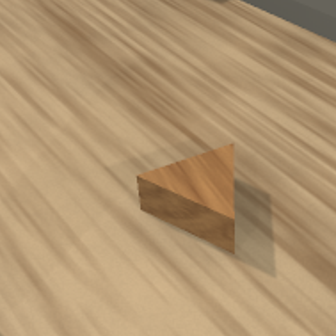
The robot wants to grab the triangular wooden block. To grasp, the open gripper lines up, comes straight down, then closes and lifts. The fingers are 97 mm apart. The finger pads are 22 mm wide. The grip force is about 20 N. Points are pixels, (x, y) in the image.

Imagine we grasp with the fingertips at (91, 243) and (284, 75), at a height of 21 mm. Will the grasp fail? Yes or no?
Yes
